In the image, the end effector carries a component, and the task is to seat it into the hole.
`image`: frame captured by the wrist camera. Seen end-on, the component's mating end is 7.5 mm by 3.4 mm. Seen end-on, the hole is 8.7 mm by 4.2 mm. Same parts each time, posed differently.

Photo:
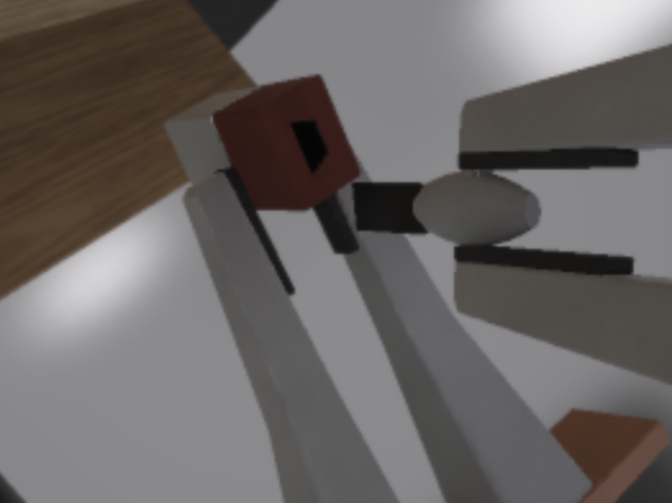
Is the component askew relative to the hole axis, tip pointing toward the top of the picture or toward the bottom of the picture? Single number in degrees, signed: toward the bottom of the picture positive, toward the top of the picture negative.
-0.8
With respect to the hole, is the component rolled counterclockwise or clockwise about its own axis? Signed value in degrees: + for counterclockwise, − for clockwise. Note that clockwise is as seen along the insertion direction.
-20.4
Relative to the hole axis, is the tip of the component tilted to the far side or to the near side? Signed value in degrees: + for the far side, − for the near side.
2.2
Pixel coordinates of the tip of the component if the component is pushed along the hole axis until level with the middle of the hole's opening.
[344, 205]

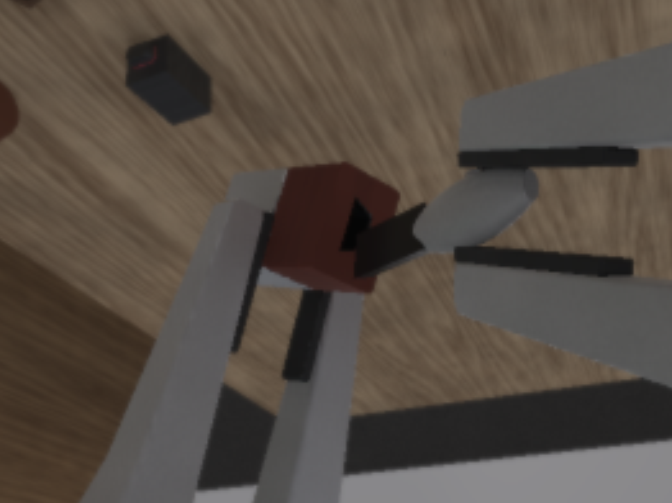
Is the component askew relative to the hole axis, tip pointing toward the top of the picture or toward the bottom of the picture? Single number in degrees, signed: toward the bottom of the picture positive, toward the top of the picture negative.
16.6
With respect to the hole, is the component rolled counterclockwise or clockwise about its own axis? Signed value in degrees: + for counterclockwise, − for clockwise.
3.0
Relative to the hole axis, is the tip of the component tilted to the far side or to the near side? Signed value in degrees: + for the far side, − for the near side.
3.2
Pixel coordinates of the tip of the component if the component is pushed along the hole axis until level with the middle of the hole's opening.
[349, 259]
